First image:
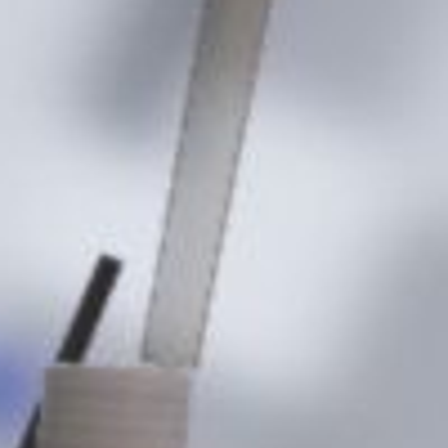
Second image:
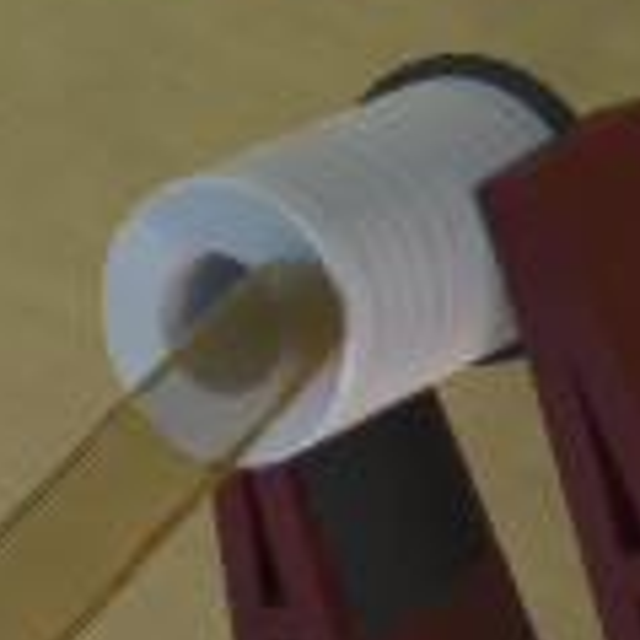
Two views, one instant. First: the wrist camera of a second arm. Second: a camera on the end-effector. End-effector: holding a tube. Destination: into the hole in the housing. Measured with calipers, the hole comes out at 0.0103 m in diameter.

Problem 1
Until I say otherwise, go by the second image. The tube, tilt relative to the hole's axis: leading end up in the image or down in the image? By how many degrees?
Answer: up, 12°

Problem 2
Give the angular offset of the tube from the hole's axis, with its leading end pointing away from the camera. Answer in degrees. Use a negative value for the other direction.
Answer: 4

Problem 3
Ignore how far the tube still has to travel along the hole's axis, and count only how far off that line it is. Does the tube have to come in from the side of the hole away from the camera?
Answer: No

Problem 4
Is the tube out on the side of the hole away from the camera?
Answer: No
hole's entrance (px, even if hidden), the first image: (117, 368)
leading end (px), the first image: (168, 363)
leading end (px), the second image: (293, 313)
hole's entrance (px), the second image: (220, 325)
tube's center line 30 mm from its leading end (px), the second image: (96, 518)
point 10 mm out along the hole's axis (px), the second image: (136, 364)
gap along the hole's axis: 0.0011 m
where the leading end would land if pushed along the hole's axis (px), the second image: (302, 309)
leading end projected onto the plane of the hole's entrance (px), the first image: (167, 371)

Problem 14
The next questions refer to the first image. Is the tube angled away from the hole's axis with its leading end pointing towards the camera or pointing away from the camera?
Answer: away

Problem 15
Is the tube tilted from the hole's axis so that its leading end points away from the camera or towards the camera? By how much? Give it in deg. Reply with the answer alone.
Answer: away, 11°
